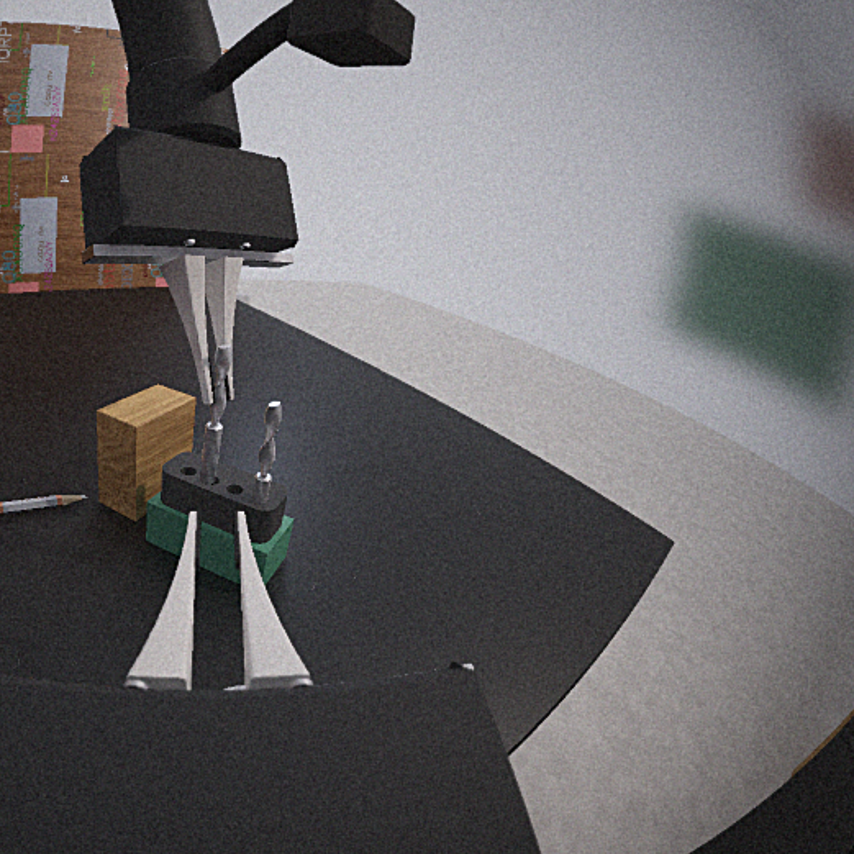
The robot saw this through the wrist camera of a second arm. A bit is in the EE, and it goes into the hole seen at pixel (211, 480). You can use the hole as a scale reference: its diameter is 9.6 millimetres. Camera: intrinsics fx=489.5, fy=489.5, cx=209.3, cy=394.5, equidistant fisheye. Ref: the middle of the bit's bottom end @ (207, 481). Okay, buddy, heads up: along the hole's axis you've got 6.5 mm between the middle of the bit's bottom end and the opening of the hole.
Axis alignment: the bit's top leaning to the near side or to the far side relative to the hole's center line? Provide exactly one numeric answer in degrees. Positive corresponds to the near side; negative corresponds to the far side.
-2
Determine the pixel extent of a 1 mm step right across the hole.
1.8
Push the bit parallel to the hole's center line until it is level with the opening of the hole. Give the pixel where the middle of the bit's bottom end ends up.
(206, 491)
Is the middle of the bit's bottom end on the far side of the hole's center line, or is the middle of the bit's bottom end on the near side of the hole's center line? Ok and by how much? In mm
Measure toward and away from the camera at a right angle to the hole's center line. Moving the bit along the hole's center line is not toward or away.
Near side, 11.5 mm
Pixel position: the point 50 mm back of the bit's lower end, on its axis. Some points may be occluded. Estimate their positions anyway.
(218, 395)
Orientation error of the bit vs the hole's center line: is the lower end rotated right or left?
Left
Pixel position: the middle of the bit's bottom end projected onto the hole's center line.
(212, 470)
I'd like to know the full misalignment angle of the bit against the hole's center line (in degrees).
2 deg
